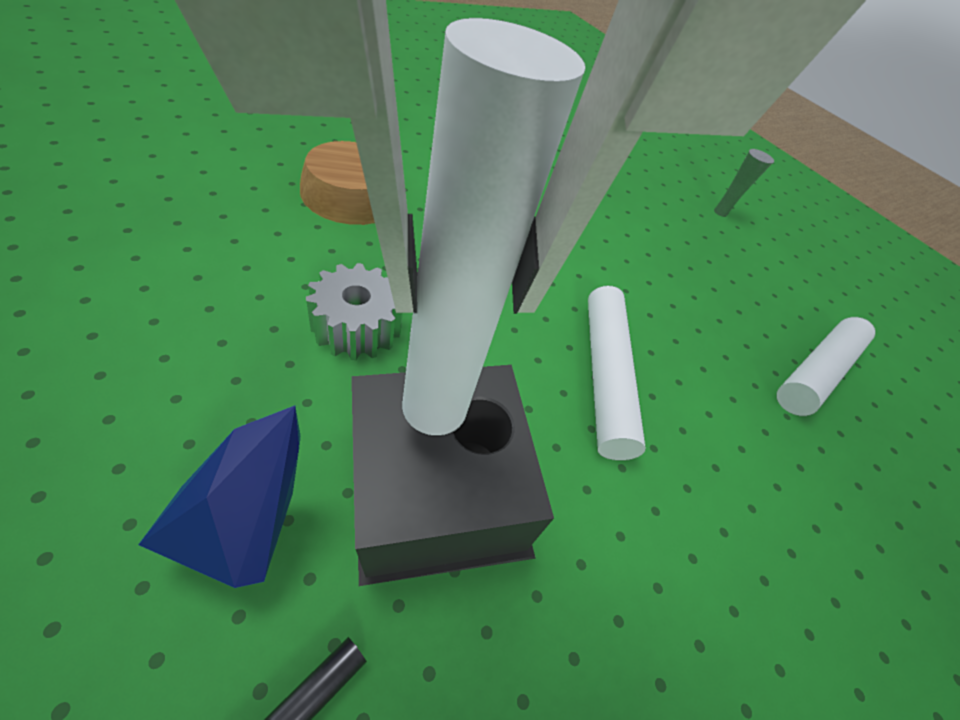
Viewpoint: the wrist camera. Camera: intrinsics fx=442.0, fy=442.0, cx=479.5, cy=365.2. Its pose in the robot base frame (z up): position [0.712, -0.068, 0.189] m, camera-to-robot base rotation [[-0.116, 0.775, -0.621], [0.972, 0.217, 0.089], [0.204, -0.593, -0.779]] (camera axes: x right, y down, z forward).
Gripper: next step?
Tilt the held cylinder's back end 4° left, pivoting on its tip. Shift the held cylinder 18.0 mm right and 4.8 mm away from the camera. Then slide it straight in.
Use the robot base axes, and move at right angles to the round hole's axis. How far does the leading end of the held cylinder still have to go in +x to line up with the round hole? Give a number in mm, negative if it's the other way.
-4.6
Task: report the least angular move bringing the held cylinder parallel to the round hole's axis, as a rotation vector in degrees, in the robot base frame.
[4, 1, 0]
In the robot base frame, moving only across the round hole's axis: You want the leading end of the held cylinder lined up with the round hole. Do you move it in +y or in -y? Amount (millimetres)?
18.0 mm +y
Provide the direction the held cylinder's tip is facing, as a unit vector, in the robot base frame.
[-0.01, 0.01, -1.00]
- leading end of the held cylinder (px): (434,406)
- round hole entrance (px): (482,424)
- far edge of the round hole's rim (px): (486,399)
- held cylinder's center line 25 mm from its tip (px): (444,362)
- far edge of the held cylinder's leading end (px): (440,380)
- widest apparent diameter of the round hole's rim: 61 px
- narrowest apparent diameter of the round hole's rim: 53 px
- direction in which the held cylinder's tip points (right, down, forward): [-0.20, 0.59, 0.78]
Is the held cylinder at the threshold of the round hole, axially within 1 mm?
no
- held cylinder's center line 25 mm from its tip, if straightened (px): (439,363)
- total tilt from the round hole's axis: 4°
